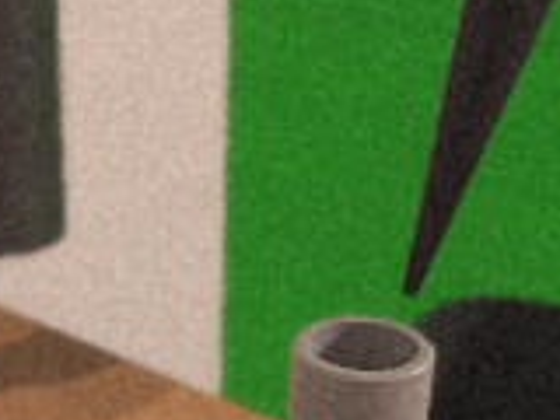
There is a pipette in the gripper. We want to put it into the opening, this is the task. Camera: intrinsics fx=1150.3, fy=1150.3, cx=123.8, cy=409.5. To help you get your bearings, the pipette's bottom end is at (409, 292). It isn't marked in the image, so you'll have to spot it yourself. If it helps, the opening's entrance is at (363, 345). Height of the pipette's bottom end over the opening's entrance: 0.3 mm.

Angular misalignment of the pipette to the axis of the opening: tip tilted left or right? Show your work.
Tip at (409, 292)
20 mm back along its center line: (468, 116)
If it were straight, that would be at (430, 102)
The difference has a component of 38.3 px right
At about 10.85 px/mm, that's 38.3 / 10.85 = 3.5 mm
Its top leans asin(3.5 / 20) = 10° that way, so its tip points left
Answer: left

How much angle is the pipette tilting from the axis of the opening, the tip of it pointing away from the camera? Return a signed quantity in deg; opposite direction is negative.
8

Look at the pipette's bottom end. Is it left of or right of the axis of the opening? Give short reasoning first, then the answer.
Tip at (409, 292), opening at (363, 345)
Gap along the axis ≈ 0.3 mm
Pushed straight in, it lands at (409, 295)
Its miss has a component of 40.2 px right
Scale that way ≈ 10.14 px/mm
Offset = 40.2 / 10.14 = 4.0 mm
Answer: right

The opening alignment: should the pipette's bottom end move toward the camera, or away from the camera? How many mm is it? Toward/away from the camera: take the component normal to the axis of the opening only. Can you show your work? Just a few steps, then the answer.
Tip at (409, 292), opening at (363, 345)
Gap along the axis ≈ 0.3 mm
Pushed straight in, it lands at (409, 295)
Its miss has a component of 53.2 px away from the camera
Scale that way ≈ 4.22 px/mm
Offset = 53.2 / 4.22 = 12.6 mm
Answer: 12.6 mm toward

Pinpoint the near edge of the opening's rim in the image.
(359, 370)

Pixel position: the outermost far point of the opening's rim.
(366, 321)

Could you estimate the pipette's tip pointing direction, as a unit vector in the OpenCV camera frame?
[-0.12, 0.76, 0.64]

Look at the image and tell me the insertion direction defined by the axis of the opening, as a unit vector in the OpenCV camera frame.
[0.02, 0.87, 0.50]

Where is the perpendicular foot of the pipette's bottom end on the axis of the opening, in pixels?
(363, 341)
